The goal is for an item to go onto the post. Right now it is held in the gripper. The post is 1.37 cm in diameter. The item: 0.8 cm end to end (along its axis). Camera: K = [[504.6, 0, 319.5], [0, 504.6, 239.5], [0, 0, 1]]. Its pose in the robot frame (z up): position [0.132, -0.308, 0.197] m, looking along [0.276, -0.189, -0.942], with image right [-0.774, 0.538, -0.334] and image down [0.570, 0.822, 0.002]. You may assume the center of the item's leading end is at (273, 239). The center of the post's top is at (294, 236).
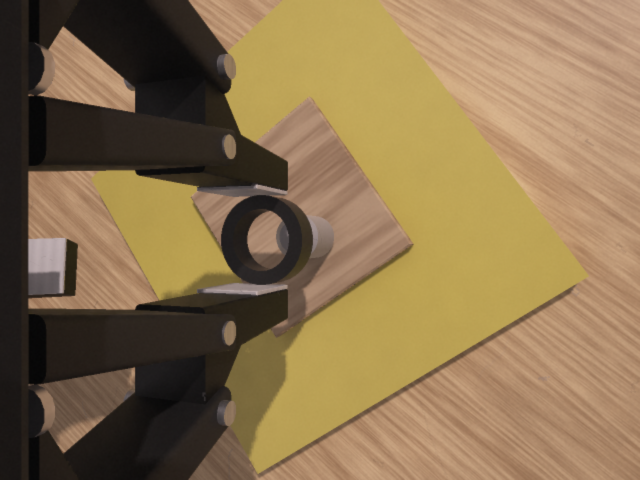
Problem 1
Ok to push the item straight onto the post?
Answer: No. Shift the item 1 mm up in the image. Then slide it straight on.

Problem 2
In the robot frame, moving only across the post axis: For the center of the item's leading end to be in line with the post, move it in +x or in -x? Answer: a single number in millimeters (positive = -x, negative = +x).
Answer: 1

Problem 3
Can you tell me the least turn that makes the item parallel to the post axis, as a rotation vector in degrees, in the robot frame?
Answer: [0, 0, 0]

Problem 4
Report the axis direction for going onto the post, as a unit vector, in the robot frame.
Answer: [0.00, 0.00, -1.00]

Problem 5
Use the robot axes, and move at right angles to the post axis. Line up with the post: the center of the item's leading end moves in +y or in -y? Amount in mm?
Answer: -y, 1 mm

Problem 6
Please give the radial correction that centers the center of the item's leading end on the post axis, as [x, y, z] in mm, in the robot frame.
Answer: [-0.5, -0.7, 0.0]
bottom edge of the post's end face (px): (294, 252)
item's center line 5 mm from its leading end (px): (265, 239)
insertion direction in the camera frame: [0.33, 0.00, 0.94]
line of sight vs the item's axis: 25°
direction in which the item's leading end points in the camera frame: [0.33, -0.01, 0.94]
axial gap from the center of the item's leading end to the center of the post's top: 15 mm
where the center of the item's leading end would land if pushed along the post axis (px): (294, 239)
